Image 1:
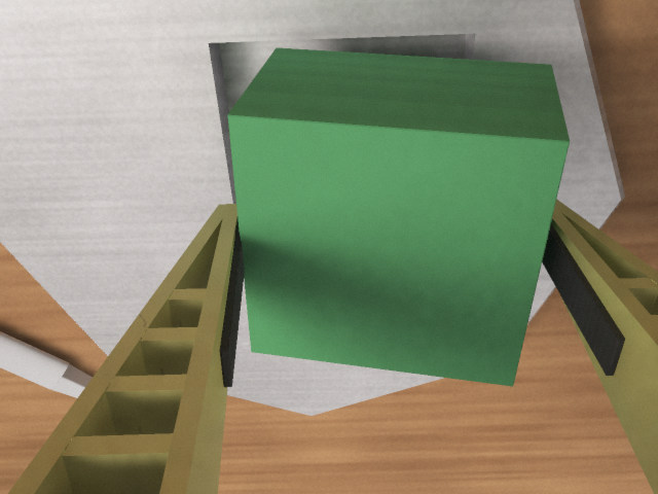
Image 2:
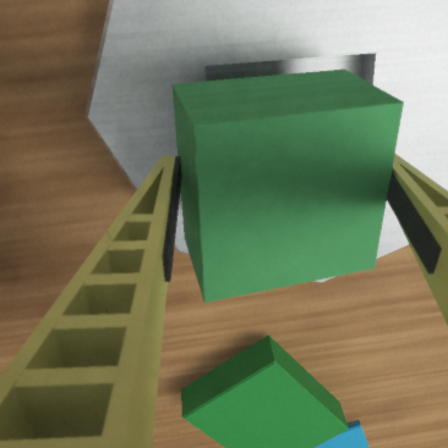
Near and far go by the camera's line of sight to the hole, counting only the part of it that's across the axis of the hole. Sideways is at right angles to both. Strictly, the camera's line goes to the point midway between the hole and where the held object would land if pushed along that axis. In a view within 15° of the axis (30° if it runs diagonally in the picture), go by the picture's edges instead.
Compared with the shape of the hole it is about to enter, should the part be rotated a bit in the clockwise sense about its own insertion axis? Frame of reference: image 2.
No
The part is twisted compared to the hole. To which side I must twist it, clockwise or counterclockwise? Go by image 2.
Counterclockwise
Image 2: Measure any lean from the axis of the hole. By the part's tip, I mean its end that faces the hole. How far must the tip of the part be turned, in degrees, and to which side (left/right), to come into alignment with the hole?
8 degrees, right
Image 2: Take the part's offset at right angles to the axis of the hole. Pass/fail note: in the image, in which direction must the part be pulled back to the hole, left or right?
Right
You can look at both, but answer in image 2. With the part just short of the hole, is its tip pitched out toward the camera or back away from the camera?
Out toward the camera
